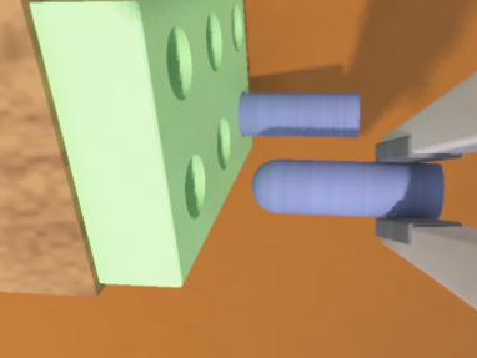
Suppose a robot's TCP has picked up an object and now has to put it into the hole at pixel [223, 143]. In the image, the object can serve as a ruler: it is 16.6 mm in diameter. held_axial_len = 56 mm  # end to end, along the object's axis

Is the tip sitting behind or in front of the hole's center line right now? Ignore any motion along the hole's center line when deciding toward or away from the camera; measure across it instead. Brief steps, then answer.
Tip at (252, 185), hole at (223, 143)
Gap along the axis ≈ 11.1 mm
Pushed straight in, it lands at (217, 184)
Its miss has a component of 6.2 px toward the viewer
Scale that way ≈ 0.8 px/mm
Offset = 6.2 / 0.8 = 7.8 mm
Final answer: in front

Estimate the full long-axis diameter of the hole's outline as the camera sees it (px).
53

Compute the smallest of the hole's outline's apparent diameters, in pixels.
13

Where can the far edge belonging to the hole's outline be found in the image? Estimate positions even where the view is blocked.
(230, 145)

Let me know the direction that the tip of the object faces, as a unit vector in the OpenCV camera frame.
[-1.00, -0.04, 0.09]

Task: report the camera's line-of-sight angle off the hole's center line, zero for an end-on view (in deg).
76

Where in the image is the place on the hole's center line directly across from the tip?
(257, 144)

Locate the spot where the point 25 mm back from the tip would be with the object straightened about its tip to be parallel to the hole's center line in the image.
(333, 187)
